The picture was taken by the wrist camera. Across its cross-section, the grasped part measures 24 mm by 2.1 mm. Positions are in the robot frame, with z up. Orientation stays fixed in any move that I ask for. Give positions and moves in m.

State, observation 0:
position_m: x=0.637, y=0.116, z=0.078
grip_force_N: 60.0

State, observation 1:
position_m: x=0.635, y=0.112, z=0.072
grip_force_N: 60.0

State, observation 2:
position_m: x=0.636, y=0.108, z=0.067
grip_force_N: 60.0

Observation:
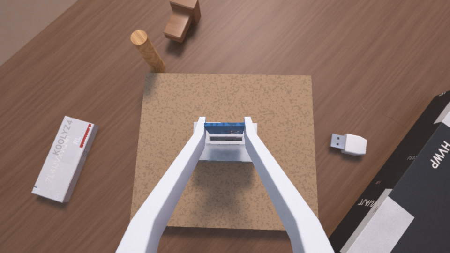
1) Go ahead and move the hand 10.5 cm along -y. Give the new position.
x=0.636, y=0.003, z=0.067
